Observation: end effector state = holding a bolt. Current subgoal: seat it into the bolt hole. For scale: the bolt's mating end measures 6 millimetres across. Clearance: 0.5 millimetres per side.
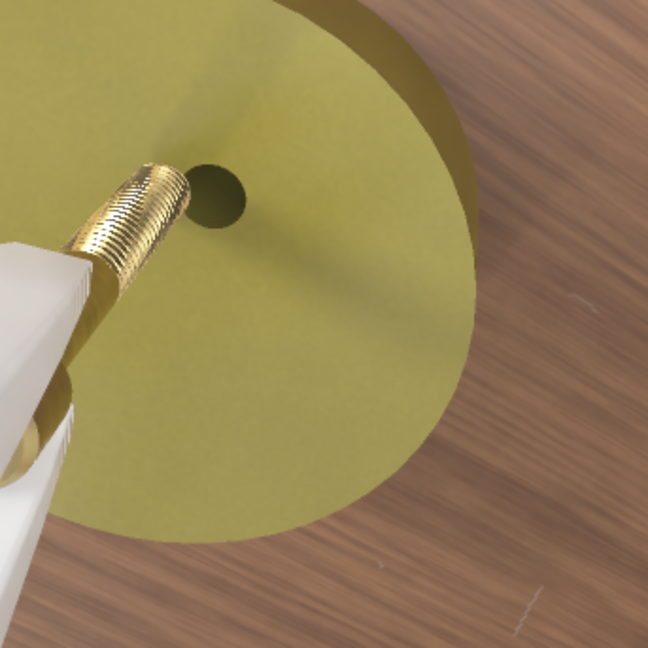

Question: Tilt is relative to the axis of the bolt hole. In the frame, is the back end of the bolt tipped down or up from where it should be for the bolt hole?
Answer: down

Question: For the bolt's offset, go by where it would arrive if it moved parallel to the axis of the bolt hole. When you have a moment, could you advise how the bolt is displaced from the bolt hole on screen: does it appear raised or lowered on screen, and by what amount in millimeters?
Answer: Raised, 1 mm

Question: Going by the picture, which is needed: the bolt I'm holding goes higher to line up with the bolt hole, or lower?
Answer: lower

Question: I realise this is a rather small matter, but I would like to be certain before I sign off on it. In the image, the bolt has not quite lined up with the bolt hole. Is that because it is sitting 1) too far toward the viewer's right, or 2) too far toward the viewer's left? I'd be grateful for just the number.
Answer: 2

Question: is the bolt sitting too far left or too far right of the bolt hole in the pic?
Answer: too far left
